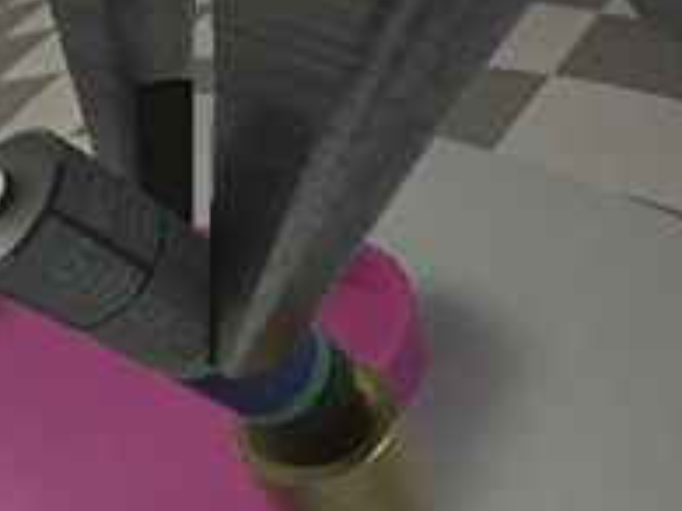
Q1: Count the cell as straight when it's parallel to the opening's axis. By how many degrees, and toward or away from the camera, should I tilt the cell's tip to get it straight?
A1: 13 degrees, toward the camera.
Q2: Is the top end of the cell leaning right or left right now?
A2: Left
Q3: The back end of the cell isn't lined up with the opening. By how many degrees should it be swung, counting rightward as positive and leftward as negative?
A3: +17°
